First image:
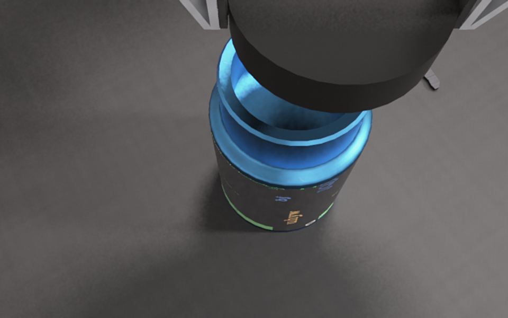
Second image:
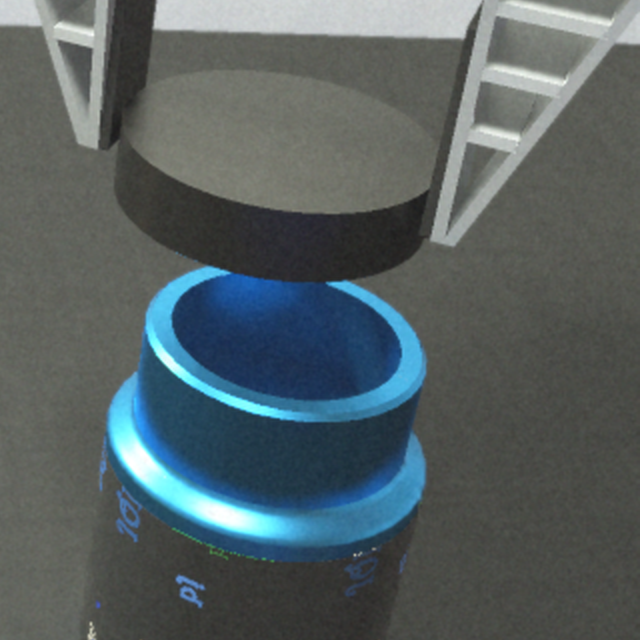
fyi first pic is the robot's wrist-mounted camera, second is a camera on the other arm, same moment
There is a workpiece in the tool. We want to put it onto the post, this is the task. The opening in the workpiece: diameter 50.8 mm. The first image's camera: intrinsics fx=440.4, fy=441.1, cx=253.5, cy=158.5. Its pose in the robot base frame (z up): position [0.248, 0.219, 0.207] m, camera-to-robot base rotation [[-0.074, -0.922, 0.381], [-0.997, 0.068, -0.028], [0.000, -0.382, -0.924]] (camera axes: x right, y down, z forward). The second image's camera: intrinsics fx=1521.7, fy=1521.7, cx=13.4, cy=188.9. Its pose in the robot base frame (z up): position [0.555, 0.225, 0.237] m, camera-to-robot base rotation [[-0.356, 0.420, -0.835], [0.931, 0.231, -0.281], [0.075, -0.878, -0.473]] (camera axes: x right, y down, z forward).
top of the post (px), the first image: (296, 71)
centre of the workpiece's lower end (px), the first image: (333, 22)
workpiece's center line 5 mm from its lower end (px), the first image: (336, 8)
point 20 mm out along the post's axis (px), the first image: (302, 29)
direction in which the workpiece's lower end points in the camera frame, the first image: [0.00, 0.38, 0.92]
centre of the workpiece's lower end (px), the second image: (268, 201)
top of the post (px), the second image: (285, 332)
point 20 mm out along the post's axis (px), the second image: (304, 234)
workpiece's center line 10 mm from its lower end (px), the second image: (277, 149)
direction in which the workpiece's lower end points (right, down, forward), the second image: [-0.08, 0.88, 0.47]
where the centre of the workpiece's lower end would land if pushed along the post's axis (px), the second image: (247, 317)
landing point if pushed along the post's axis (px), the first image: (320, 74)
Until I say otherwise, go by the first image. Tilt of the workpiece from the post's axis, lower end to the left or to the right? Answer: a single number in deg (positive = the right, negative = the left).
0
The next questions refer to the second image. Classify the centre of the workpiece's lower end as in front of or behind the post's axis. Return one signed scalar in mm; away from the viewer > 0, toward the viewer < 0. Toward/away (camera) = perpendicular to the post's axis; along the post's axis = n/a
2.4
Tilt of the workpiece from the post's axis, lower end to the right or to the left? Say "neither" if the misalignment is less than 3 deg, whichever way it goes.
neither
